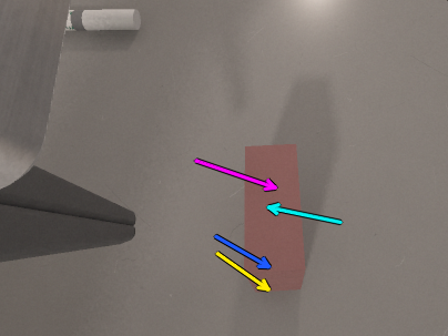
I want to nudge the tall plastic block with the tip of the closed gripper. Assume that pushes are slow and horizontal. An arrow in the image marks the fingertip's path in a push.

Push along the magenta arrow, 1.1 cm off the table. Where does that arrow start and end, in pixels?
From (196, 160) to (275, 187)

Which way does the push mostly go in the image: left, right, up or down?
right

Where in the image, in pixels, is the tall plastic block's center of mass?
(274, 222)

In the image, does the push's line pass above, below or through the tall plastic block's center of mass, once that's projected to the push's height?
Above it

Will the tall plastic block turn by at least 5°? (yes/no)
yes
